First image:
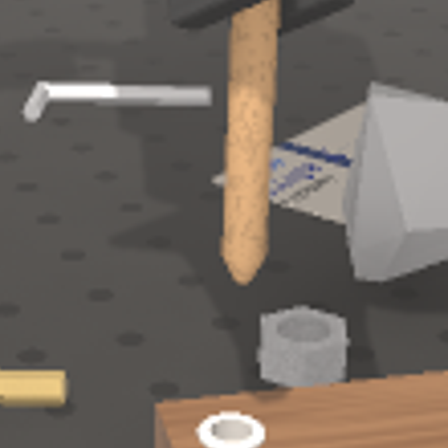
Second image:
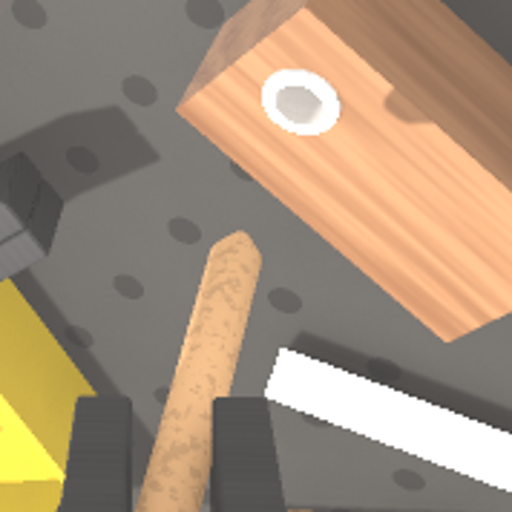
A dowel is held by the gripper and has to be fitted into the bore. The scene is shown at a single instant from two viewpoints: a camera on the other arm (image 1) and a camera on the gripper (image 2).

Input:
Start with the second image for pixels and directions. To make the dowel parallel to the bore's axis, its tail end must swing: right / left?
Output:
left
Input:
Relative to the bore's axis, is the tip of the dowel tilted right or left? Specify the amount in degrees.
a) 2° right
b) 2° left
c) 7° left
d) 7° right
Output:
c
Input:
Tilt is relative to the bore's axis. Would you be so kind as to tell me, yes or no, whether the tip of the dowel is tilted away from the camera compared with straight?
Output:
Yes
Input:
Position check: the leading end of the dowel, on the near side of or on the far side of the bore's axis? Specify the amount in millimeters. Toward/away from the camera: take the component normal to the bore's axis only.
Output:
far side, 0.2 mm
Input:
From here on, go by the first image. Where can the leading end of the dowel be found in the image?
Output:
[242, 280]
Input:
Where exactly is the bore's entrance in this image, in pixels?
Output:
[231, 430]
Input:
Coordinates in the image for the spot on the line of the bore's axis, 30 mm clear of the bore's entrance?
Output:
[238, 280]
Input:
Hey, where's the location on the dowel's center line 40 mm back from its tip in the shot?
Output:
[254, 28]
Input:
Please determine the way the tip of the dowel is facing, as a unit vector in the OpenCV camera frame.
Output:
[-0.01, 0.90, 0.44]
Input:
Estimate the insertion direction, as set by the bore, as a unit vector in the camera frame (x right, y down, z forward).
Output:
[0.00, 0.80, 0.60]
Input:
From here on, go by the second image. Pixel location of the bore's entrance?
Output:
[299, 104]
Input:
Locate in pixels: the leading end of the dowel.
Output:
[240, 238]
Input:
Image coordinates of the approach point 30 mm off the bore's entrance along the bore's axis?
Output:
[235, 236]
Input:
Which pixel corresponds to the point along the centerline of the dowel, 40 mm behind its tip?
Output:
[186, 441]
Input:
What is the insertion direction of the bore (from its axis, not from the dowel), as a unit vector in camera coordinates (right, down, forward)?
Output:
[0.40, -0.69, 0.61]
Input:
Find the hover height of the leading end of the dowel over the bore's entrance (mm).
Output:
29.9 mm
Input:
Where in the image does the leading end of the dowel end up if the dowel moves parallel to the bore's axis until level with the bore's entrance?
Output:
[303, 108]
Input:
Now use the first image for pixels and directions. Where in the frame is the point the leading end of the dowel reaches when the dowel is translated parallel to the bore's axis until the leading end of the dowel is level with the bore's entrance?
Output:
[236, 429]
